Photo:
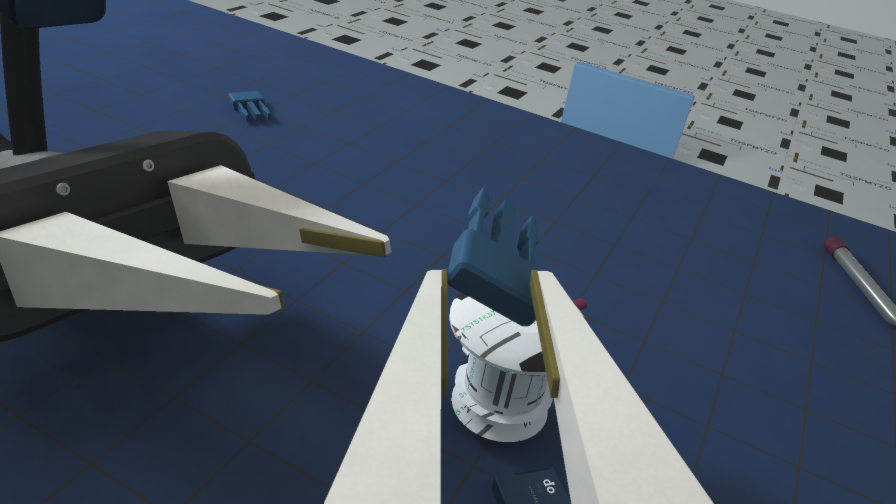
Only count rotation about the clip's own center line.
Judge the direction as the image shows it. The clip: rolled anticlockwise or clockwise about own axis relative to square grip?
Clockwise
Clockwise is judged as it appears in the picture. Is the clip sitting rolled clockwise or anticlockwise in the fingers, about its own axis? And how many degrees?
Clockwise, 30°
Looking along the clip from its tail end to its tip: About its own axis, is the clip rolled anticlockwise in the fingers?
No
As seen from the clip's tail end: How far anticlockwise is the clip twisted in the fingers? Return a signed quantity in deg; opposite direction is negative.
-30
